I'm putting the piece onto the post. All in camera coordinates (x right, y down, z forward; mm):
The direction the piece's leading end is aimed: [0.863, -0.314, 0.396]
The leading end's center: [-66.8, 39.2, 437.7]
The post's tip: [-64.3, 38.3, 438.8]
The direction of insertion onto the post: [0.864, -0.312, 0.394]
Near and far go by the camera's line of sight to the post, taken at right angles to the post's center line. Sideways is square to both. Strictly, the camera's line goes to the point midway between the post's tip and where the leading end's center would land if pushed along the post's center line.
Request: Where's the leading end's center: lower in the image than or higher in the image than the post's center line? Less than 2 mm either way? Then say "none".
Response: none
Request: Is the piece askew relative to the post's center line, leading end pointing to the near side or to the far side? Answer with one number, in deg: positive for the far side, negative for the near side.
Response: 0
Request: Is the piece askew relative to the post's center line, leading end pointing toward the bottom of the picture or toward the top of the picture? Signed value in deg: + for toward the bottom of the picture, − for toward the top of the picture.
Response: 0
